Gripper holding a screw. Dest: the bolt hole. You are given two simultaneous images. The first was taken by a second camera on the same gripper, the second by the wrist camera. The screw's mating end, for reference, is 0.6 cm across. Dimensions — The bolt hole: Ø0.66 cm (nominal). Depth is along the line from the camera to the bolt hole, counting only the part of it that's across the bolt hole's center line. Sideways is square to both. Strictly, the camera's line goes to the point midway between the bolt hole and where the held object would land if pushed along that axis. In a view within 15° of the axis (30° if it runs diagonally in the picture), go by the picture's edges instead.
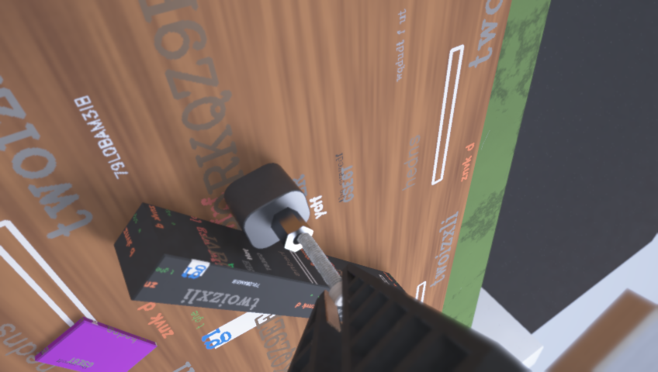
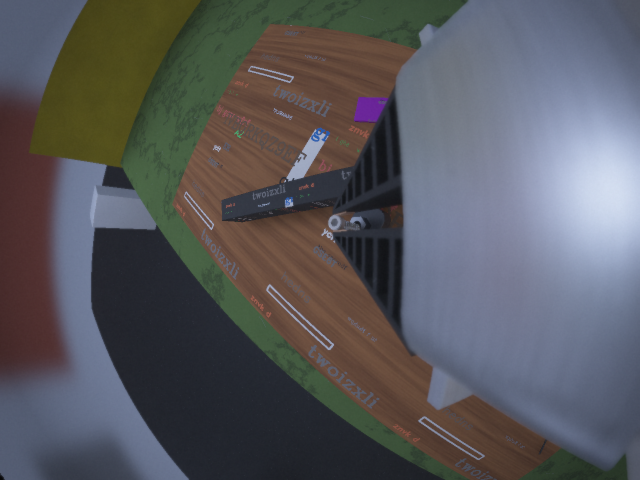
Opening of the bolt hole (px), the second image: (356, 225)
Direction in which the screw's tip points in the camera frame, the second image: [0.49, 0.08, 0.87]
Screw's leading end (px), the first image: (303, 236)
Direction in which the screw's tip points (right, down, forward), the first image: [-0.51, -0.63, 0.58]
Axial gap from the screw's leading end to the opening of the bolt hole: 0.6 mm
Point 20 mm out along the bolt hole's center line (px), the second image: (346, 223)
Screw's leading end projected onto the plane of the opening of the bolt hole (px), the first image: (302, 235)
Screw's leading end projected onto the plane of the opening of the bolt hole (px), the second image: (356, 228)
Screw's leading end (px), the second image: (356, 228)
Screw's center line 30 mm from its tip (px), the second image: (337, 223)
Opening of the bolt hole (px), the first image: (299, 239)
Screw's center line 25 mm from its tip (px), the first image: (334, 281)
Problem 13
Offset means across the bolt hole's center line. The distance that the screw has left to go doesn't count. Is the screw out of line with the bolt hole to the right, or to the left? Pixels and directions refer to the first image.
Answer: right
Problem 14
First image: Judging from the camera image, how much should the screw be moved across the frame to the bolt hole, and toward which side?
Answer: 2.1 mm toward the left
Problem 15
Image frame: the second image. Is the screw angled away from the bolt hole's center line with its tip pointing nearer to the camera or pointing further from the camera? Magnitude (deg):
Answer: Nearer, 3.9°
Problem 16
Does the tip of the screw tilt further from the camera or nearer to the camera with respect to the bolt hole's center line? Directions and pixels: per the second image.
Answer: Nearer
